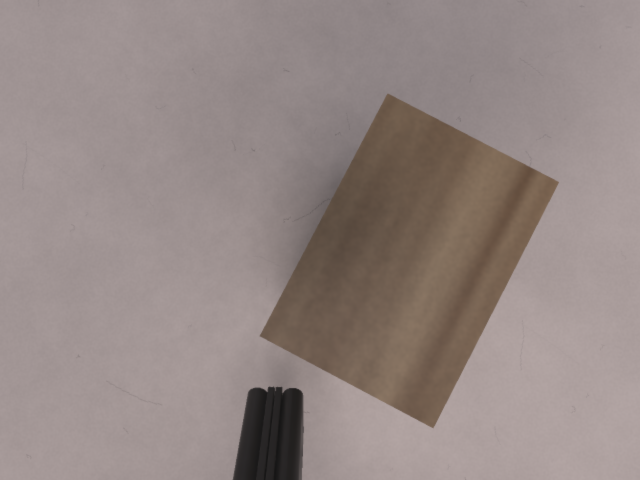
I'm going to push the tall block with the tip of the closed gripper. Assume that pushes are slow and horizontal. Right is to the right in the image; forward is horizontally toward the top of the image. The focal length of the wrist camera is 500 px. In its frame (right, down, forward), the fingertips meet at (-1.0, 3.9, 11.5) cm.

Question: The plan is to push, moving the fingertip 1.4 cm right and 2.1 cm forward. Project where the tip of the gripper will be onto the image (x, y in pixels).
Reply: (335, 320)

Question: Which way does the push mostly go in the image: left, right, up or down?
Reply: up

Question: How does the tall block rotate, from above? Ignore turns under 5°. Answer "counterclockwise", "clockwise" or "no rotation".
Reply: no rotation
